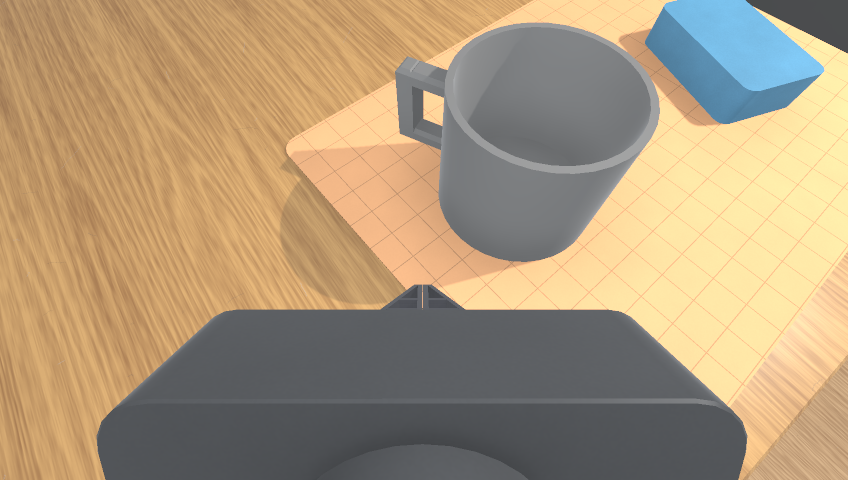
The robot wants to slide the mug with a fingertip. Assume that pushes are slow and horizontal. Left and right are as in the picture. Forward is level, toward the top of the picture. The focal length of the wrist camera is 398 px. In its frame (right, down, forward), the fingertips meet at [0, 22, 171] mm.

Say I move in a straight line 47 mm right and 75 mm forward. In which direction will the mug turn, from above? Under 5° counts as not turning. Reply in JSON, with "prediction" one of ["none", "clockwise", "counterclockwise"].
{"prediction": "none"}

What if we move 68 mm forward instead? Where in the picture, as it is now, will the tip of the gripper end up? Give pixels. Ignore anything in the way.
[423, 166]

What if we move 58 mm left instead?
[287, 291]

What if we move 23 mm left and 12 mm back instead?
[367, 320]
